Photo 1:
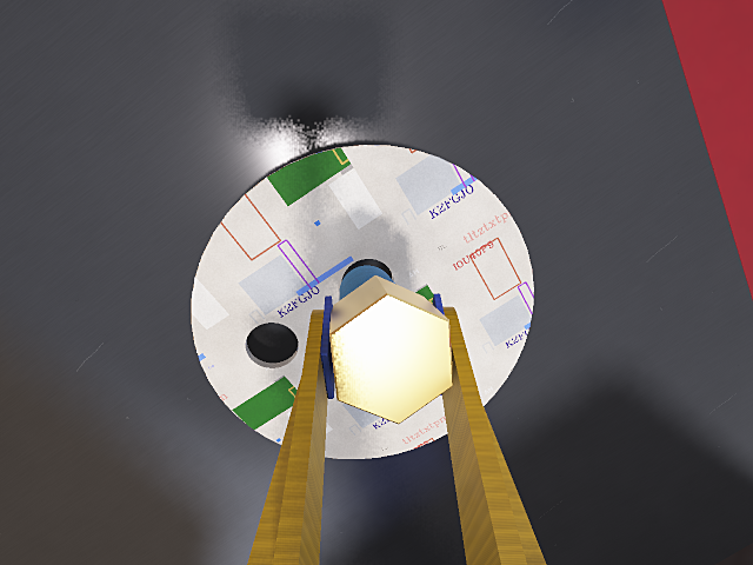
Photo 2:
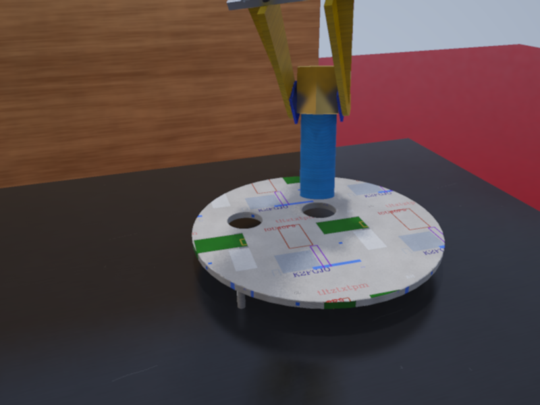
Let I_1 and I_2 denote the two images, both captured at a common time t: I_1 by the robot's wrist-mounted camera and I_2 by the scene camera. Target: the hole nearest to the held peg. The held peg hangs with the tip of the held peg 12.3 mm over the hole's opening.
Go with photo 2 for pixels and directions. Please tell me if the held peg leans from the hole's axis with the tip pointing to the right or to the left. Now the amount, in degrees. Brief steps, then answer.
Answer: Tip at [317, 195]
50 mm back along its center line: [318, 130]
If it were straight, that would be at [319, 133]
The difference has a component of 0.9 px to the left
At about 1.37 px/mm, that's 0.9 / 1.37 = 0.7 mm
Its tail end leans asin(0.7 / 50) = 1° that way, so its tip points to the right
Final answer: Right, 1°

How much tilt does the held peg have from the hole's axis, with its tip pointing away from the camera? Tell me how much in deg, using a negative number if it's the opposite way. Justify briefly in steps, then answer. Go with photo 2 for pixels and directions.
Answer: If it were straight, the held peg would be seen about 64° from end-on
It's seen about 77° from end-on
Its tail end leans 77 - 64 = 13° further from the camera, so its tip points nearer to the camera
Final answer: -13

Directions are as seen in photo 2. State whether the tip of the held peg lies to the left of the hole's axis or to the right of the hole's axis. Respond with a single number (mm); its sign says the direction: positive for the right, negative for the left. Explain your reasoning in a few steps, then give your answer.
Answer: Tip at [317, 195], hole at [318, 209]
Gap along the axis ≈ 12.3 mm
Pushed straight in, it lands at [316, 209]
Its miss has a component of 2.4 px to the left
Scale that way ≈ 1.28 px/mm
Offset = 2.4 / 1.28 = 1.9 mm
Final answer: -1.9

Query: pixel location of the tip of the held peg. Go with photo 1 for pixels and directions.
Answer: [367, 292]

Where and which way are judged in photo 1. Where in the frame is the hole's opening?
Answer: [367, 284]

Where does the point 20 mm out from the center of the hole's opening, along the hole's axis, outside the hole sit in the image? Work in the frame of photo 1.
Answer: [373, 299]

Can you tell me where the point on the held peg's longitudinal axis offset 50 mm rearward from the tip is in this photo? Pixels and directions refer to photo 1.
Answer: [376, 317]

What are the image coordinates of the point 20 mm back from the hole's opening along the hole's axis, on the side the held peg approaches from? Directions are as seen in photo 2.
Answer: [319, 186]

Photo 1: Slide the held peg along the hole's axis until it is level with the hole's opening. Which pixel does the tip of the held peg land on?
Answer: [363, 283]

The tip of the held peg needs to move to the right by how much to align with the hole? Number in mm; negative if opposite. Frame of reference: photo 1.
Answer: +1.8

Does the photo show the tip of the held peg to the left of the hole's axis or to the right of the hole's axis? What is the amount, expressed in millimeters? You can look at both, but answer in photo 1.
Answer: Left, 1.8 mm
